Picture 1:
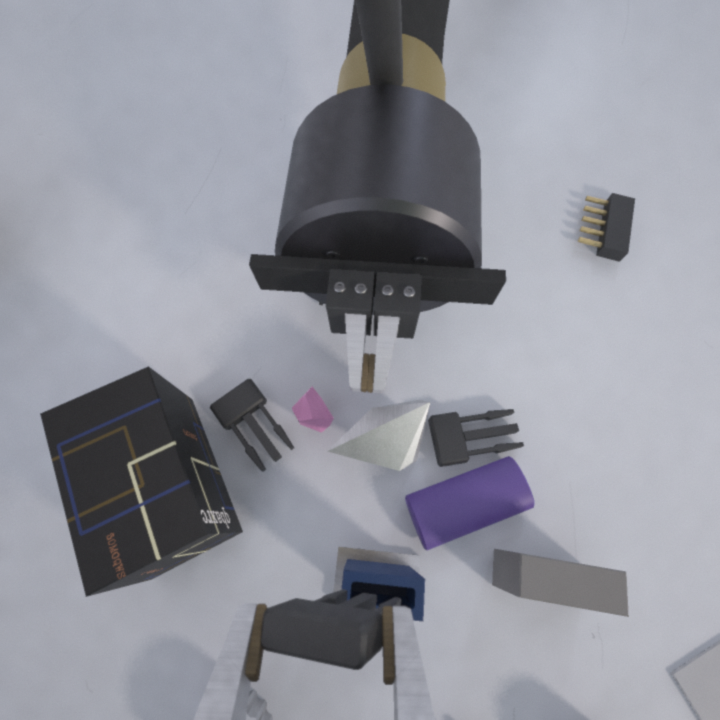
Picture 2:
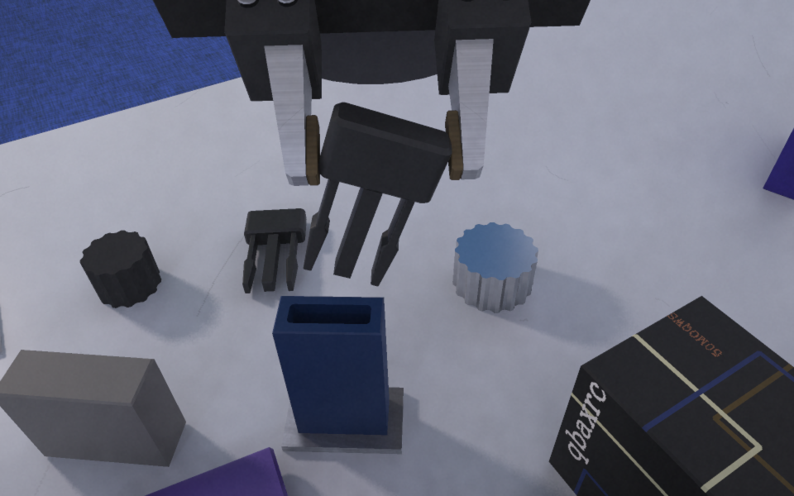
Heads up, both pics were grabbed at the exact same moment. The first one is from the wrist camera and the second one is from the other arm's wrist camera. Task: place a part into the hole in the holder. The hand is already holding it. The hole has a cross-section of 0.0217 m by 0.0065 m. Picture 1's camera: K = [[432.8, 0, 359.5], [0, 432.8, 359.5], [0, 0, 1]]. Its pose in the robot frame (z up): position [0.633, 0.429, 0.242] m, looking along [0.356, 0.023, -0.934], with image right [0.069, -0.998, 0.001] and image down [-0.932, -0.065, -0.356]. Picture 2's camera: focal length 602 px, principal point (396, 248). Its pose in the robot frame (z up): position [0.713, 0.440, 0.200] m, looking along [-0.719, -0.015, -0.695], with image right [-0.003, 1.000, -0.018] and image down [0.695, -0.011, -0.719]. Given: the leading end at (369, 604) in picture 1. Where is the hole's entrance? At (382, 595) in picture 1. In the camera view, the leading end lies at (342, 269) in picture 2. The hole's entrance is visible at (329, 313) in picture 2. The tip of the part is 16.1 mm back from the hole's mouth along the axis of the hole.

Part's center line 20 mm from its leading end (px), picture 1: (346, 617)
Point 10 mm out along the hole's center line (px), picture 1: (384, 600)
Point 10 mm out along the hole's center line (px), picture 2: (325, 288)
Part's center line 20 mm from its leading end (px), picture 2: (364, 208)
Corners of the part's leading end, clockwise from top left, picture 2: (305, 252), (379, 270), (378, 286), (302, 269)
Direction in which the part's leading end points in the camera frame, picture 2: [-0.31, 0.70, 0.64]
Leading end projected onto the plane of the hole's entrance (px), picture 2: (347, 312)
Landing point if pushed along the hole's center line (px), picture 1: (368, 595)
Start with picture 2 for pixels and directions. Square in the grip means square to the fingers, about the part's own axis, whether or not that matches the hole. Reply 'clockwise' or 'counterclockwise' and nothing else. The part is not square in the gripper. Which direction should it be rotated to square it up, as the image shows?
counterclockwise
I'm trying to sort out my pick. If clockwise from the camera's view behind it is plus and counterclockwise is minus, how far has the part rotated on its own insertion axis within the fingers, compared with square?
3.7°
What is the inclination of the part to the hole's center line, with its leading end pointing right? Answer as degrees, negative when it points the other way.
-18.9
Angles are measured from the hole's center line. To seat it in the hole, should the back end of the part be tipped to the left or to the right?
left
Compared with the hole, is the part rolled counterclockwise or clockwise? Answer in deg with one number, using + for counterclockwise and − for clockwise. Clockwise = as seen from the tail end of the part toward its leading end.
1.0
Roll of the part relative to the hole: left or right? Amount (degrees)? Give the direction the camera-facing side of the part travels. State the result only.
1.0 degrees right
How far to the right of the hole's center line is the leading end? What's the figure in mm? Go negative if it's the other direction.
5
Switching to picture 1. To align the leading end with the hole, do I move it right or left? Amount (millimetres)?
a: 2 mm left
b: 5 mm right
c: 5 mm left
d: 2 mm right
b
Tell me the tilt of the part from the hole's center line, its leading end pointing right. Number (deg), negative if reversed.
19.0
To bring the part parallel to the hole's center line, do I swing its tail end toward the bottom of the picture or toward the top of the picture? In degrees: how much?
0.4 degrees up
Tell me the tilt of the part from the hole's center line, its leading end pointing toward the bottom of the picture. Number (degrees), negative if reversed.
-0.4
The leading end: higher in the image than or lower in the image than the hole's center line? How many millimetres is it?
0 mm
